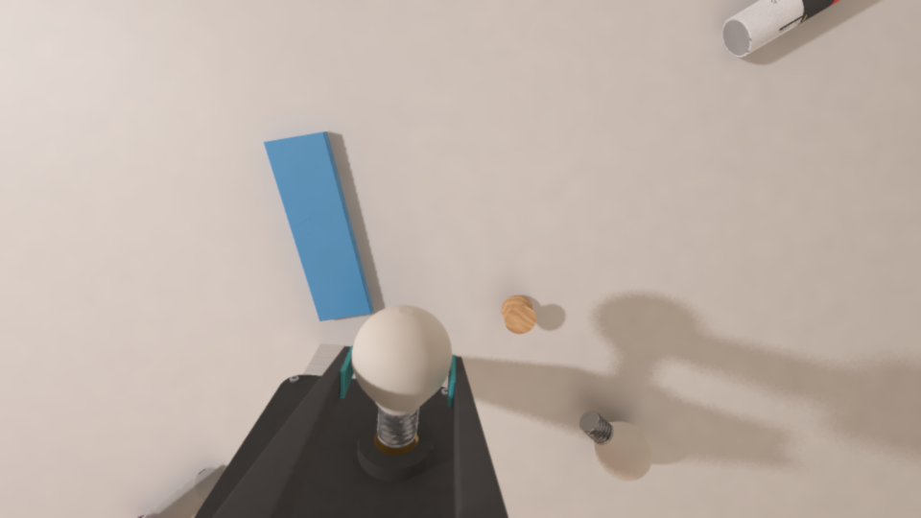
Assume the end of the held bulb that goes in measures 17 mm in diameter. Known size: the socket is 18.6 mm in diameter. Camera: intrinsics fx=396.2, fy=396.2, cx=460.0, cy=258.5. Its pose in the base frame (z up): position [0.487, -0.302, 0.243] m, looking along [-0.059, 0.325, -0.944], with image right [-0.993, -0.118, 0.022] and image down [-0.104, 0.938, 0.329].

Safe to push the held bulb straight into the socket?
Yes. It's lined up and straight, so slide it straight in.
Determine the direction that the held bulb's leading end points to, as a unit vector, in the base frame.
[-0.01, 1.00, 0.00]
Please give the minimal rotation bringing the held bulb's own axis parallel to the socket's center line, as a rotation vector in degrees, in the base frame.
[0, 0, 0]
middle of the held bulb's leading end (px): (397, 433)
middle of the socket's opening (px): (396, 438)
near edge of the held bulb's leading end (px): (395, 447)
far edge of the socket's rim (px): (397, 422)
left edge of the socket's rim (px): (374, 437)
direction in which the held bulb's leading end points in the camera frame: [-0.11, 0.94, 0.33]
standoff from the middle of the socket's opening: 2 mm
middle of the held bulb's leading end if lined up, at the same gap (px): (396, 434)
